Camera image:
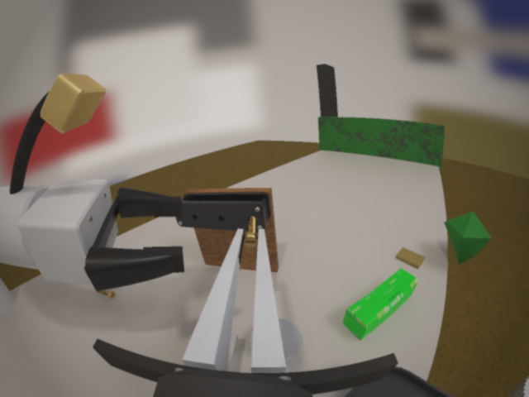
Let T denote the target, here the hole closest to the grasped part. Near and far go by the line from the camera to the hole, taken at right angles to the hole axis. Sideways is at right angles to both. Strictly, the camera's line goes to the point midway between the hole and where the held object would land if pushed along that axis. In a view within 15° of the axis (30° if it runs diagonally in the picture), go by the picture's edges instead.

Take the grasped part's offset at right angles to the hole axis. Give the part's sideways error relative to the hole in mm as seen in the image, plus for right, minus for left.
+1.6 mm

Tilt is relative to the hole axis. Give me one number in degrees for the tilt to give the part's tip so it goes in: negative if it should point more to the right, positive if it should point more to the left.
-10°

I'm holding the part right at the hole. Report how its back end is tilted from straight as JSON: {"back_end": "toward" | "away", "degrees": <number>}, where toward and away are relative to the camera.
{"back_end": "toward", "degrees": 9}

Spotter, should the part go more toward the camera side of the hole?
No
